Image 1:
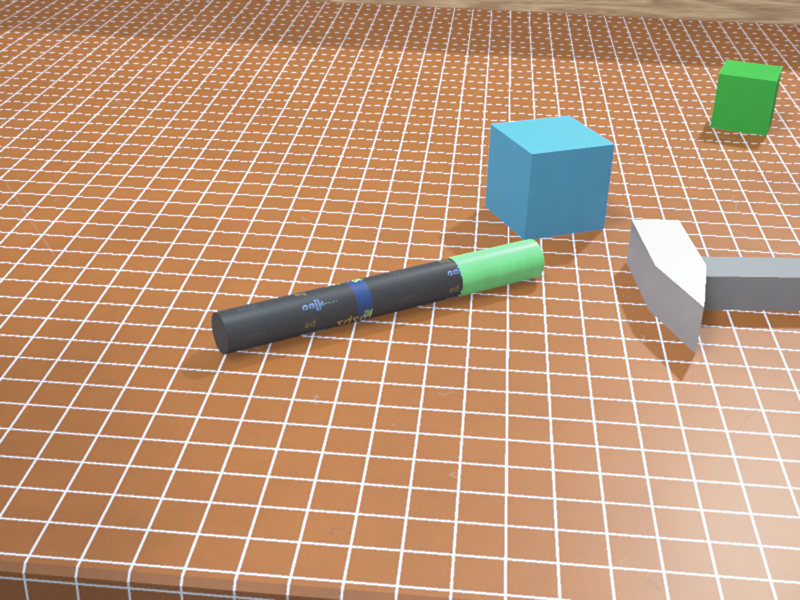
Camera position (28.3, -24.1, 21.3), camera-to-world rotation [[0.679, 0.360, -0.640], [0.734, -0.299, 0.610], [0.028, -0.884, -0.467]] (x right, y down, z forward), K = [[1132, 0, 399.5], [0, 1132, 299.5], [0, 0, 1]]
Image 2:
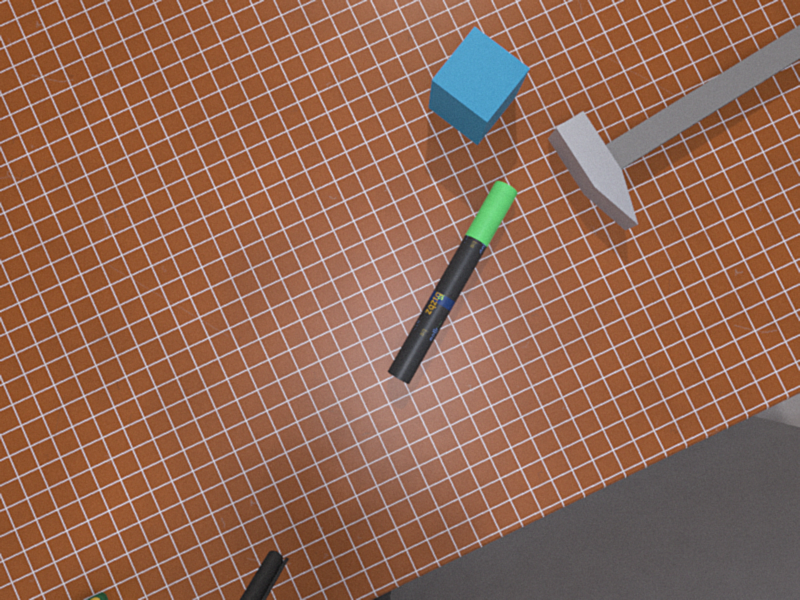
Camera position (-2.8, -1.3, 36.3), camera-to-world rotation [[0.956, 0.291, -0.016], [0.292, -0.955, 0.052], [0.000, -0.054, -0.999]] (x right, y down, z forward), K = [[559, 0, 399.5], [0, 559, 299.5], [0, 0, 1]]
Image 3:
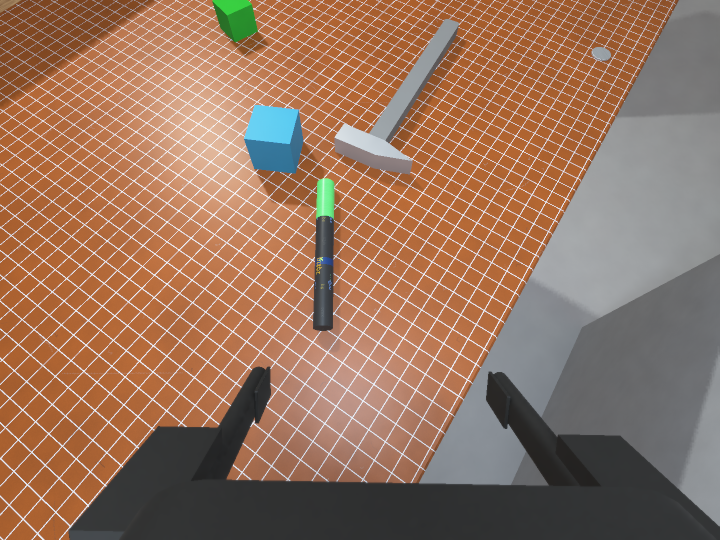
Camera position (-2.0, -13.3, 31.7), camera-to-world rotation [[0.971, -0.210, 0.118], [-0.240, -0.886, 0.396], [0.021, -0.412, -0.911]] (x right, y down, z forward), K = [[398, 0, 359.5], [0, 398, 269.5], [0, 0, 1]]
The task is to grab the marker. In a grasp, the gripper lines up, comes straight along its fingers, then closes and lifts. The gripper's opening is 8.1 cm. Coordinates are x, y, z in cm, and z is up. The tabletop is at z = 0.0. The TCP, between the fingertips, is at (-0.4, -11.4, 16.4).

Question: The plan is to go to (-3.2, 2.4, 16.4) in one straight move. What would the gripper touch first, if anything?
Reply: Nothing
